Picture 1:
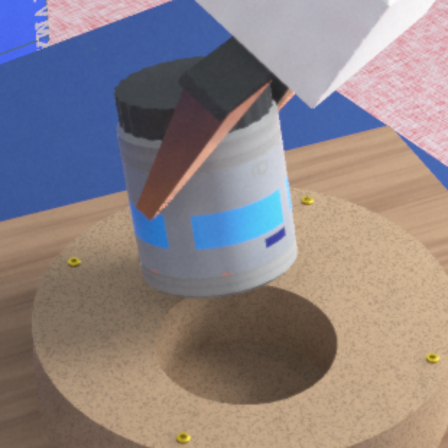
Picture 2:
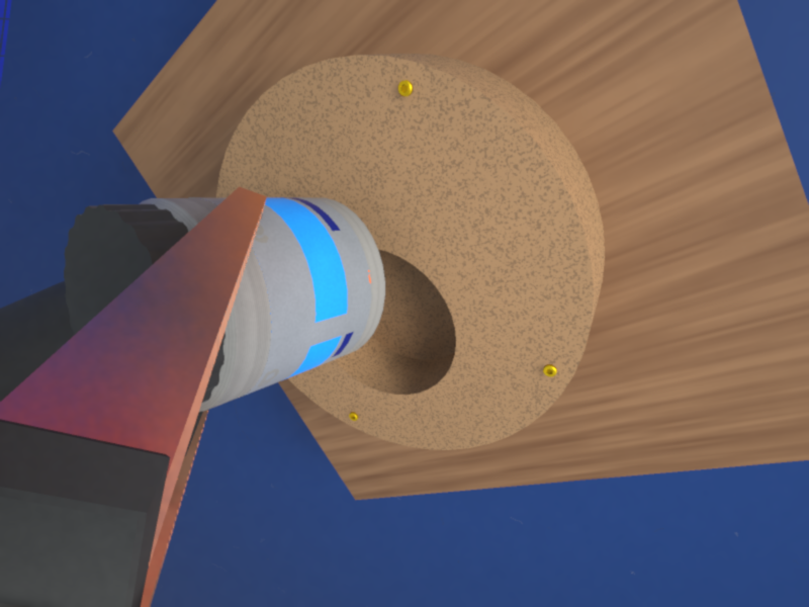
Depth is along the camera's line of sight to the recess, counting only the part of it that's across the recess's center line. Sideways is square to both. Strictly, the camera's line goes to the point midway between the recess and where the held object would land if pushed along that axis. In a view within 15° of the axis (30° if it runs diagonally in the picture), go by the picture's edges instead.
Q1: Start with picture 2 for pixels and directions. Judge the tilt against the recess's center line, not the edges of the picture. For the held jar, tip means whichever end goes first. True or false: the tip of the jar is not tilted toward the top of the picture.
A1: True
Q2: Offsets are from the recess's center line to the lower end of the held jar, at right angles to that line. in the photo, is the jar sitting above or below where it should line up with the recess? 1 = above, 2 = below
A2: 1
